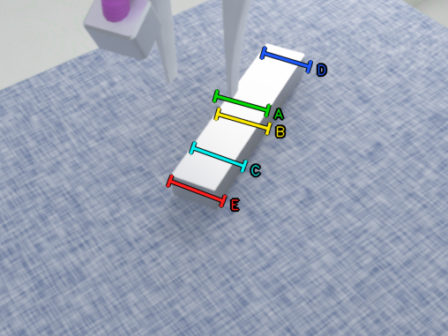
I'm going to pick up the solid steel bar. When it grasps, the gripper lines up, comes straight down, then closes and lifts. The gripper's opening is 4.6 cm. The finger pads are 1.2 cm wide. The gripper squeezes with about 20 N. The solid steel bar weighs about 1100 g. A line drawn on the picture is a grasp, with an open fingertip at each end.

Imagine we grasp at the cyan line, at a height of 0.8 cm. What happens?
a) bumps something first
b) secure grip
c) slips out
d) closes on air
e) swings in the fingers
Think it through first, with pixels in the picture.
Open fingertips: (192, 147) and (243, 166)
Way in: clear.
The fingers overlap it by 1.4 cm from their tips.
Width at the pads: 3.6 cm
Once gripped, the pads press on it head-on.
Weight: about 1100 g
Center of mass: (243, 119), 4.4 cm horizontally from the middle of where it's gripped
That's more twist than the pads can resist.
Answer: e
